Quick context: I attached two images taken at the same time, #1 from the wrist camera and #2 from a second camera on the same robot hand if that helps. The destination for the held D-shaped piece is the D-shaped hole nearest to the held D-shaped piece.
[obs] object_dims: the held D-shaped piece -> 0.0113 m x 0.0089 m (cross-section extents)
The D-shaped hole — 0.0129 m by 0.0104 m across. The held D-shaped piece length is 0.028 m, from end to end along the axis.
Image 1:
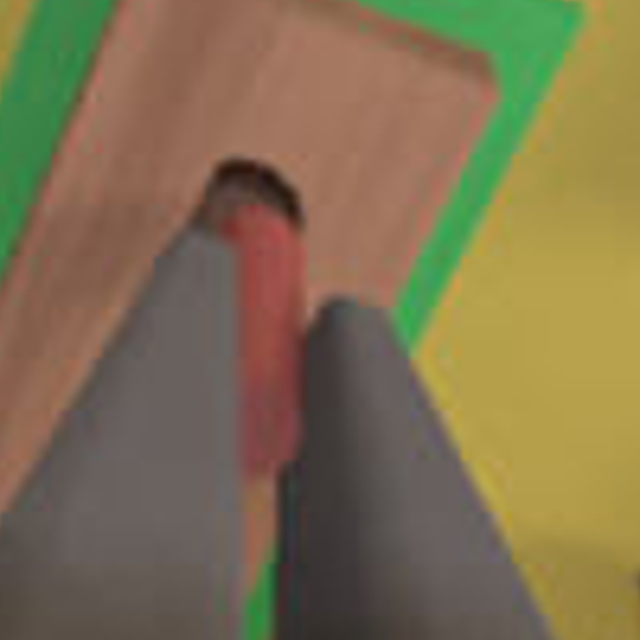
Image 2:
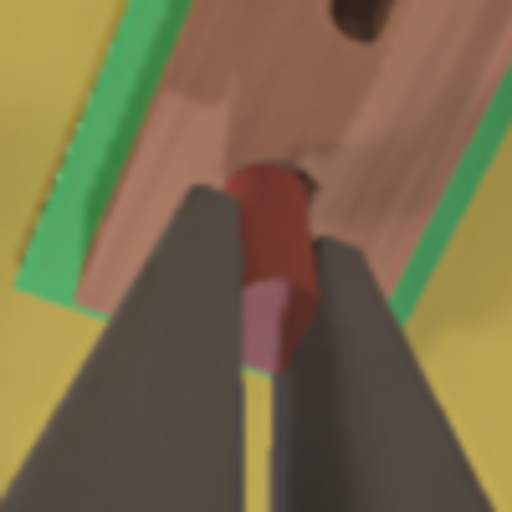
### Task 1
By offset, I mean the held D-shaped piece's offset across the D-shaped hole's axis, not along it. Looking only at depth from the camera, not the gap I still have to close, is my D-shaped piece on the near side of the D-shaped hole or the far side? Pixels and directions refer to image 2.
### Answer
It's on the near side.
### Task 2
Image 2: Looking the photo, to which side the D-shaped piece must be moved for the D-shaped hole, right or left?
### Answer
Right
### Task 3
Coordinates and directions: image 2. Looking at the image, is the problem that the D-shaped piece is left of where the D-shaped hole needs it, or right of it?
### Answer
It's left of it.
